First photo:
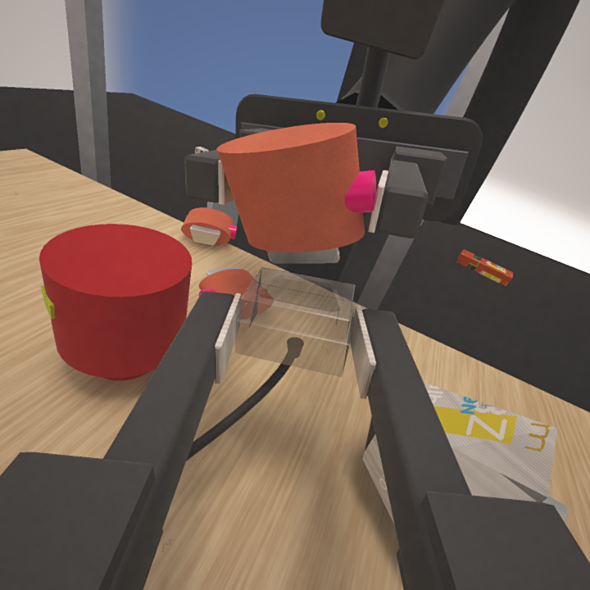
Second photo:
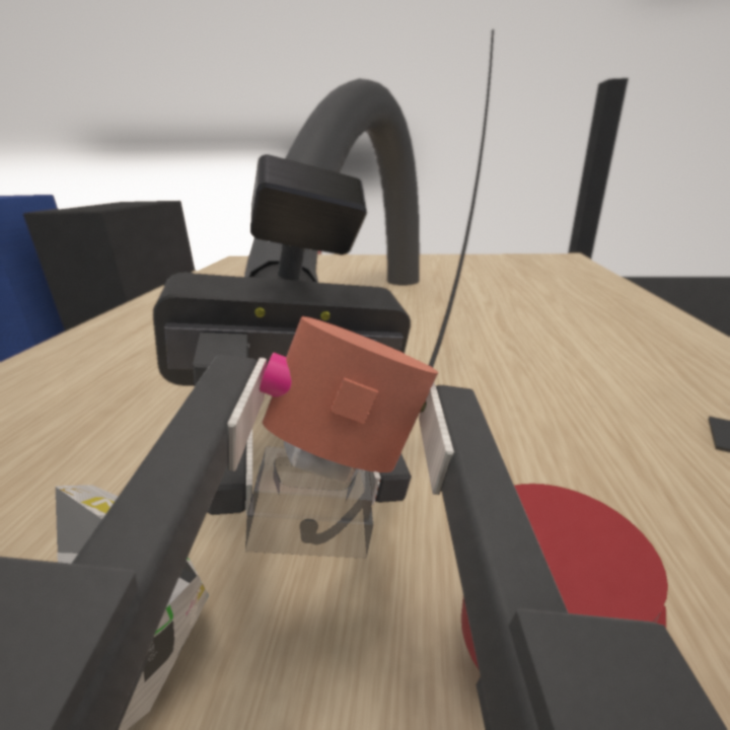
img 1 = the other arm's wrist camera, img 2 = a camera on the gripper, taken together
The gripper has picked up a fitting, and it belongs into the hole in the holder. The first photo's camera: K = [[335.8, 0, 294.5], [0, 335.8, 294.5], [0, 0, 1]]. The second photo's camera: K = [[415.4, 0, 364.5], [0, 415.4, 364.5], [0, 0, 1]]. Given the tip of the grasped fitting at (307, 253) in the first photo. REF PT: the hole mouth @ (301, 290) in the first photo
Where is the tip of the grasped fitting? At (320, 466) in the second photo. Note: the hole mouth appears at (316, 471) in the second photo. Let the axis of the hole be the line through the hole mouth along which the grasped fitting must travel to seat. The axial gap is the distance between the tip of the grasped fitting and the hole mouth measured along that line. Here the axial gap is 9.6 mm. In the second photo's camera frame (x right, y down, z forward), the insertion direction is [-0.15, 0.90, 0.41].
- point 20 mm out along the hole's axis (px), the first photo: (307, 237)
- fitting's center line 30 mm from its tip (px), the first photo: (289, 170)
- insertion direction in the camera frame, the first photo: [-0.08, 0.83, 0.55]
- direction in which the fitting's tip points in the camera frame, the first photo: [0.20, 0.75, 0.63]
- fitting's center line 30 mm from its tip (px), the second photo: (358, 375)
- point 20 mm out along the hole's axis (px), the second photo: (322, 419)
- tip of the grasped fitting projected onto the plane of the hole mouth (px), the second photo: (317, 491)
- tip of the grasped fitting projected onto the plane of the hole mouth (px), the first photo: (304, 277)
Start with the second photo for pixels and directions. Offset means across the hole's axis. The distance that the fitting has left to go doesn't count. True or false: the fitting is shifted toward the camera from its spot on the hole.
True
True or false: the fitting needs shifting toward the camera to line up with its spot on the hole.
False
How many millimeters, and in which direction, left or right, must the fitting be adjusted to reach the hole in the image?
1.1 mm, left
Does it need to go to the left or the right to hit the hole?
left
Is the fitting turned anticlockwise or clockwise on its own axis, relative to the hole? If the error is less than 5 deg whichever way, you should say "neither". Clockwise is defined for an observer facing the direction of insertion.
neither
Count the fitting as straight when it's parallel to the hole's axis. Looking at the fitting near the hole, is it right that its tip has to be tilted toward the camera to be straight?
No
